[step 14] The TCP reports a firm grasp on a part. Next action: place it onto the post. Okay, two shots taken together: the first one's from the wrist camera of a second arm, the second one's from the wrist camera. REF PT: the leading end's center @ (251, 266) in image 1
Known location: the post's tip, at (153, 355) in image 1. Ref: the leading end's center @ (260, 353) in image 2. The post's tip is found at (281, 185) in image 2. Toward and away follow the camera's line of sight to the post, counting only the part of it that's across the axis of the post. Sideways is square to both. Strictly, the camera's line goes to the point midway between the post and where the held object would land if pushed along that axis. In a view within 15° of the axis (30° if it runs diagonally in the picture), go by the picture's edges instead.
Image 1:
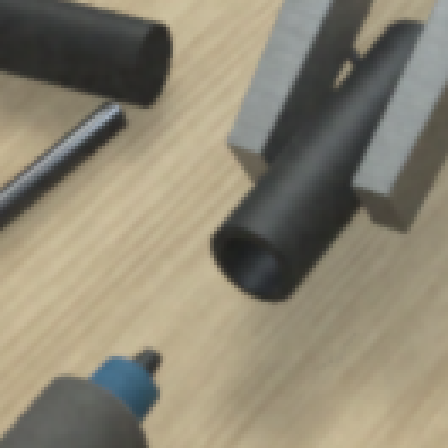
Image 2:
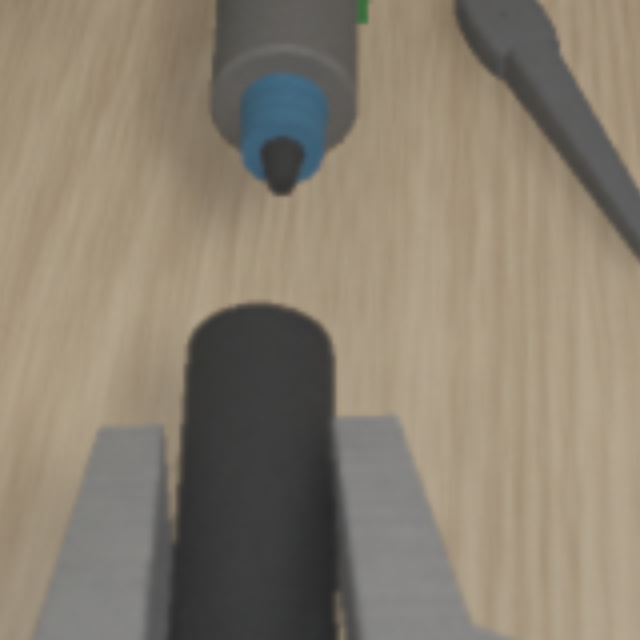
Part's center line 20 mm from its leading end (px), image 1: (325, 175)
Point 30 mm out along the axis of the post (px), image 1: (275, 212)
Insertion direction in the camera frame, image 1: [-0.53, 0.69, -0.50]
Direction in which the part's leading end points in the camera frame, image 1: [-0.52, 0.69, -0.50]
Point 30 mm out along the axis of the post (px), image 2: (274, 411)
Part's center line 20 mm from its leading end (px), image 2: (255, 524)
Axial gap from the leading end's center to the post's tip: 21 mm
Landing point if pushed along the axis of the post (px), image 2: (266, 200)
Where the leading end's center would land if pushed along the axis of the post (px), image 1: (164, 369)
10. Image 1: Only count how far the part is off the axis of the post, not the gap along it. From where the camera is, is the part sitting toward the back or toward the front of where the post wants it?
back
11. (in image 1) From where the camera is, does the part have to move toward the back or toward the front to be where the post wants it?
front
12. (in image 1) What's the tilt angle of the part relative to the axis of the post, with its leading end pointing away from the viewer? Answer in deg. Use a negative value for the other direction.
0
